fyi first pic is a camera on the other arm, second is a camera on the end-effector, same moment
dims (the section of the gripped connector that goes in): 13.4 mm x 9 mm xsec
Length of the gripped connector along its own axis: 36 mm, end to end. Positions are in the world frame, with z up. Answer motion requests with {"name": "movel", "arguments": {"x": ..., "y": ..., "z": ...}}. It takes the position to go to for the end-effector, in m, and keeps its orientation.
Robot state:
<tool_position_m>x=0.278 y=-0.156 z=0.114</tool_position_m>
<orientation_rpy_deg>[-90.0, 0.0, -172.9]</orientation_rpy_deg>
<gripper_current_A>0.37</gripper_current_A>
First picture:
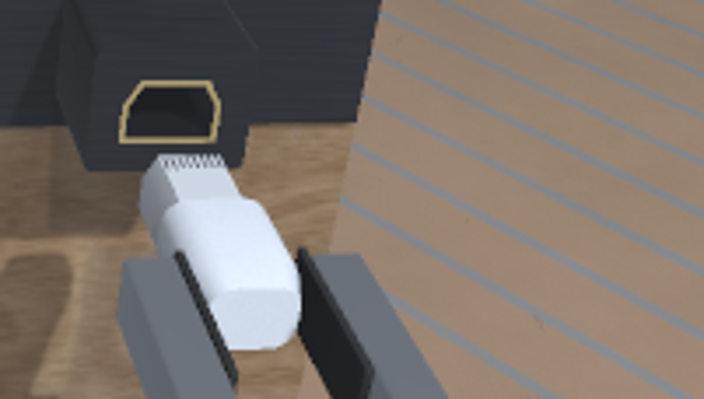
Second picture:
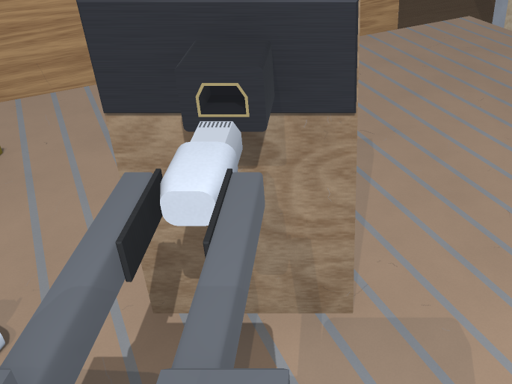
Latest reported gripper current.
0.37 A
